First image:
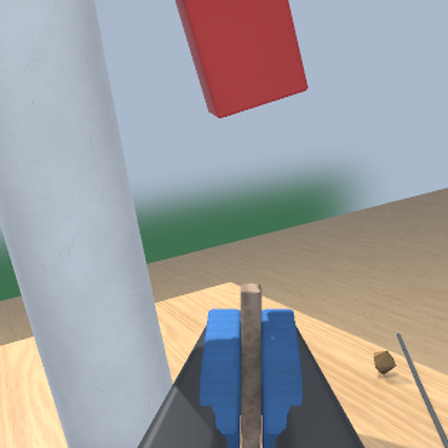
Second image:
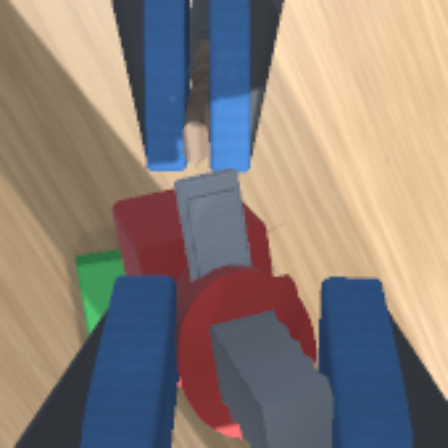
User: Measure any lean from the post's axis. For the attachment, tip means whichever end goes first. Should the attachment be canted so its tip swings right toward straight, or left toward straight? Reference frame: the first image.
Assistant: Left
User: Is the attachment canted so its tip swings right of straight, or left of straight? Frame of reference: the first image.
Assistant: Right
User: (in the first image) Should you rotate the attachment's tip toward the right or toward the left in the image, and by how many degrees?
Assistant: Toward the left, 16°
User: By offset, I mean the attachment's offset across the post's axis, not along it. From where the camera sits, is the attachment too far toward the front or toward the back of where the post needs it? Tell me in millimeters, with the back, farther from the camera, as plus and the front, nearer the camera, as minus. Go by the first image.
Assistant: +3.4 mm
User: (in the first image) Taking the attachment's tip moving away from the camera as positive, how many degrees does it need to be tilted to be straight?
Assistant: -6°
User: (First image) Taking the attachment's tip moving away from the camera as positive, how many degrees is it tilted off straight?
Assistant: 6°
